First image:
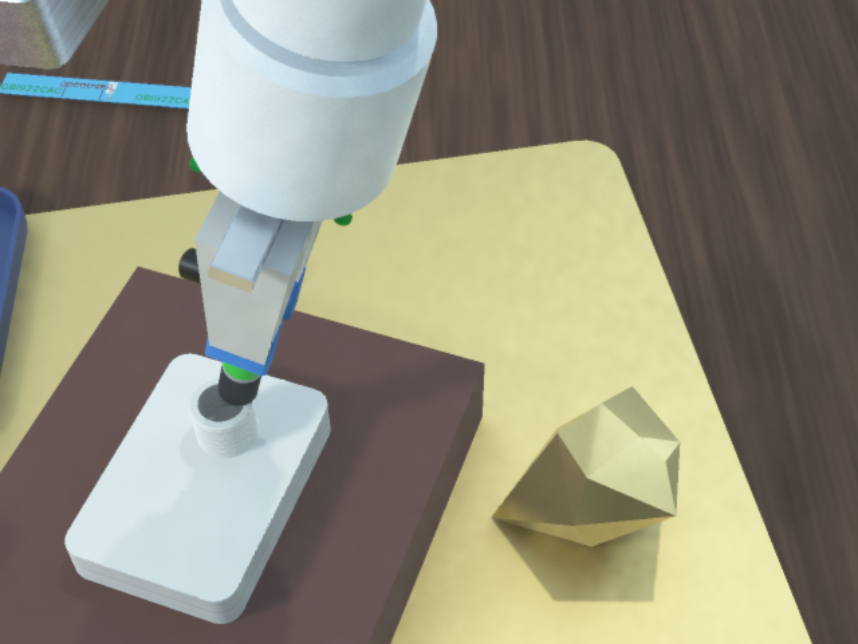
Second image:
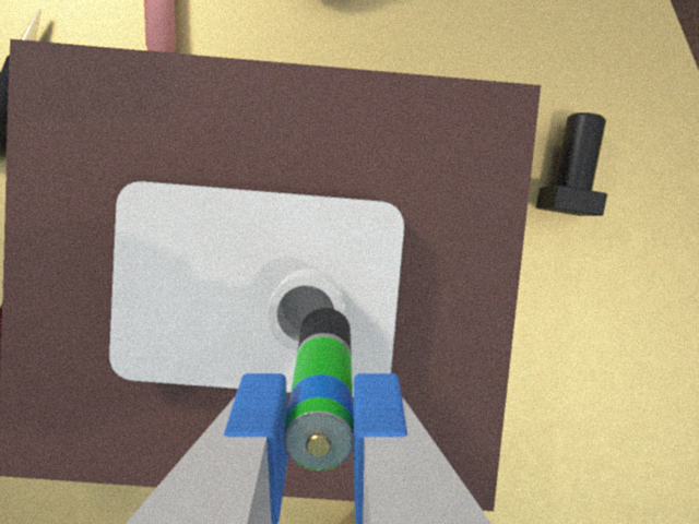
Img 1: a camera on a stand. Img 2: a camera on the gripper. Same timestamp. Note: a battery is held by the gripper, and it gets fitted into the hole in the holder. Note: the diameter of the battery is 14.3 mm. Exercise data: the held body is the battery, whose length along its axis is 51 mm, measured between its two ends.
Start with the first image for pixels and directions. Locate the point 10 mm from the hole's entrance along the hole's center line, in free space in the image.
x=217, y=385

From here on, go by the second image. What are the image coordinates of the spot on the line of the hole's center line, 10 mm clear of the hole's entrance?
x=303, y=320

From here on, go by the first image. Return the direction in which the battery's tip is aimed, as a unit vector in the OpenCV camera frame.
[-0.23, 0.55, 0.80]

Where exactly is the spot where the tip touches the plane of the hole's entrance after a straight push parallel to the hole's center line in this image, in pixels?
x=238, y=391

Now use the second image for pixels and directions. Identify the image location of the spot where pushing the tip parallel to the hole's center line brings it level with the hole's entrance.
x=325, y=328

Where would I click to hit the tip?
x=325, y=330

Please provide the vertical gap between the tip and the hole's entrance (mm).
1.8

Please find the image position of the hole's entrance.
x=305, y=314

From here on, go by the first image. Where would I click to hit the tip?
x=237, y=389

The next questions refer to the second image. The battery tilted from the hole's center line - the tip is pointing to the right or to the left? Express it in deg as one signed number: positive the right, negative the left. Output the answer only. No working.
1

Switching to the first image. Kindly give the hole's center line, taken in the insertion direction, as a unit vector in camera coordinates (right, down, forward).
[0.01, 0.63, 0.78]

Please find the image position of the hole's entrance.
x=221, y=402

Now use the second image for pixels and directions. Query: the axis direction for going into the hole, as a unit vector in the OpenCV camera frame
[-0.01, -0.09, 1.00]

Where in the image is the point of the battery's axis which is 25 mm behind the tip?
x=322, y=376

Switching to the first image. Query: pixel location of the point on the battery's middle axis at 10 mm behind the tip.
x=240, y=374

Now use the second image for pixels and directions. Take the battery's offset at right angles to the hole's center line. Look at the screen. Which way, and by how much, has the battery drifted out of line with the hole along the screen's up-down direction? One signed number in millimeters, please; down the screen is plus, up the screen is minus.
+4.3 mm

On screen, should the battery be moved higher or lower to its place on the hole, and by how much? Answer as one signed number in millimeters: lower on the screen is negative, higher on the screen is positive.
+4.3 mm

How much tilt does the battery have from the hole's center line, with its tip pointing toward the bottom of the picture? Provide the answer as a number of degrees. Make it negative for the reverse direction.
-15

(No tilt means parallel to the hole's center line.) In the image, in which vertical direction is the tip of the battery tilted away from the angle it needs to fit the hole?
Up

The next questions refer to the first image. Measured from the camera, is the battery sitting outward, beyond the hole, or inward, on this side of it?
Outward

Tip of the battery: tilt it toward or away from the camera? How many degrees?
Toward, 8°

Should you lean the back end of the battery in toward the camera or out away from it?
away
